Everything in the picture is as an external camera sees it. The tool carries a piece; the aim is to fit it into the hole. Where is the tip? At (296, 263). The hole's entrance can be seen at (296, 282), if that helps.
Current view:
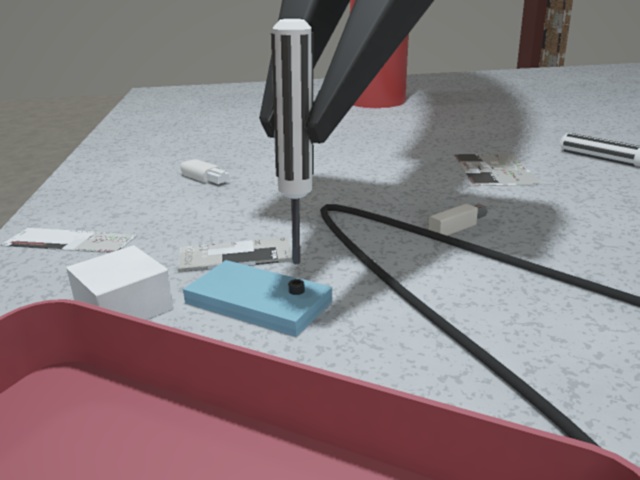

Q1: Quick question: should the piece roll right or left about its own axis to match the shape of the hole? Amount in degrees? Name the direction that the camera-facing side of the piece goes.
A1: Can't tell exactly from this view: probably between 43 degrees left and 13 degrees right. I'd look again from closer, or from another side.
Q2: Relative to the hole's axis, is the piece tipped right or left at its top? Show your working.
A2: Tip at (296, 263)
50 mm back along its center line: (294, 169)
If it were straight, that would be at (291, 169)
The difference has a component of 3.0 px right
At about 2.11 px/mm, that's 3.0 / 2.11 = 1.4 mm
Its top leans asin(1.4 / 50) = 2° that way, so its tip points left
Answer: Right
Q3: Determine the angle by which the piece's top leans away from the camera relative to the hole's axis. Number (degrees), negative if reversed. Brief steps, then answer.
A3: If it were straight, the piece would be seen about 63° from end-on
It's seen about 63° from end-on
Its top leans 63 - 63 = 0°
Answer: 0
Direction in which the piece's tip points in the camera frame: [0.00, 0.91, 0.42]
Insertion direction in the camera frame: [0.03, 0.91, 0.42]
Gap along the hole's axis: 10.7 mm
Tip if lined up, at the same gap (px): (295, 264)
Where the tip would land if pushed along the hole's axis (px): (297, 281)
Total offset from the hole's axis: 1.0 mm
